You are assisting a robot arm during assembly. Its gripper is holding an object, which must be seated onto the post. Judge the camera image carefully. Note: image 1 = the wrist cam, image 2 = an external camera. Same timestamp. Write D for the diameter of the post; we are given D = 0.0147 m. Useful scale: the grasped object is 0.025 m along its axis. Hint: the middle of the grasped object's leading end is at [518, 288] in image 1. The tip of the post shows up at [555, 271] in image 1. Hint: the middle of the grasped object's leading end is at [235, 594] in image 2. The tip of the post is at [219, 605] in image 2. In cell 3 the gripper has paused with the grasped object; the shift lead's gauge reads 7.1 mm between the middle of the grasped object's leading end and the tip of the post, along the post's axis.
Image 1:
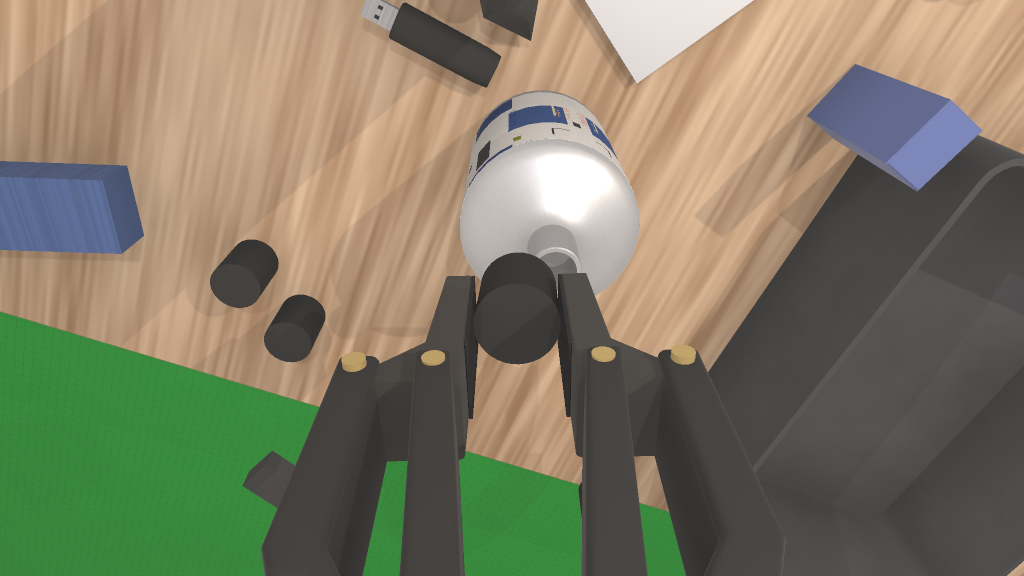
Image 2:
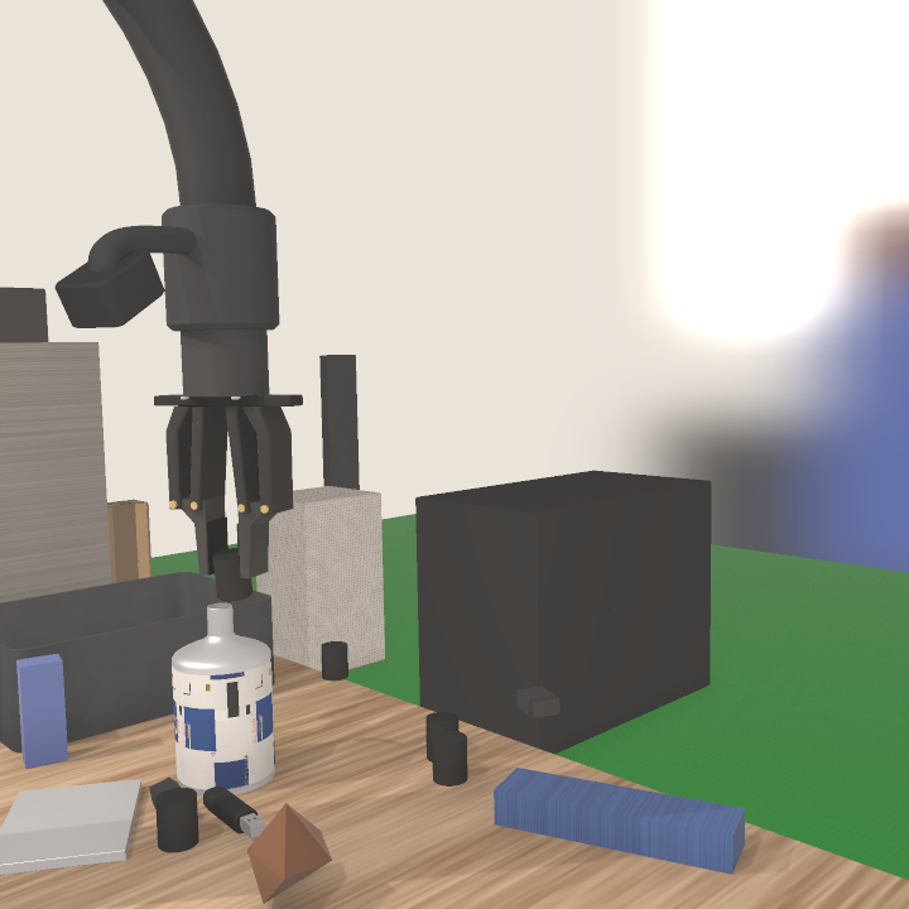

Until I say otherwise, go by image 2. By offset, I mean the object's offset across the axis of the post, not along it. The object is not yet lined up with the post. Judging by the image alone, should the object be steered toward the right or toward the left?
Toward the left
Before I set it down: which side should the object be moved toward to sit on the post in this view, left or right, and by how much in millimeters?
Left, 9 millimeters
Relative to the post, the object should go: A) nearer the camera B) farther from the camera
B
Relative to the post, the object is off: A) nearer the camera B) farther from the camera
A
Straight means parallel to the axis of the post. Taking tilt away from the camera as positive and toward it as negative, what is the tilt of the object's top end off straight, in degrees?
-7°
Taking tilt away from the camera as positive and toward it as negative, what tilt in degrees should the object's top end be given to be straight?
+7°
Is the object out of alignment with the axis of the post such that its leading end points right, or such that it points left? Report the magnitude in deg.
4° right
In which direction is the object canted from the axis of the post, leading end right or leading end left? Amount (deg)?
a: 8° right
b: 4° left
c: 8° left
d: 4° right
d
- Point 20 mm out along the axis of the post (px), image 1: [560, 307]
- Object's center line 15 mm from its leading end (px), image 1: [517, 308]
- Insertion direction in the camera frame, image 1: [0.00, -0.48, 0.88]
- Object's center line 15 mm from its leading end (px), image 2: [232, 570]
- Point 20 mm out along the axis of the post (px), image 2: [218, 572]
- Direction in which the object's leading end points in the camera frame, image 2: [0.05, 0.97, 0.24]
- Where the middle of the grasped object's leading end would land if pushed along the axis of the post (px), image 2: [235, 606]
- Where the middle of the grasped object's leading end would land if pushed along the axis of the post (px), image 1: [518, 276]
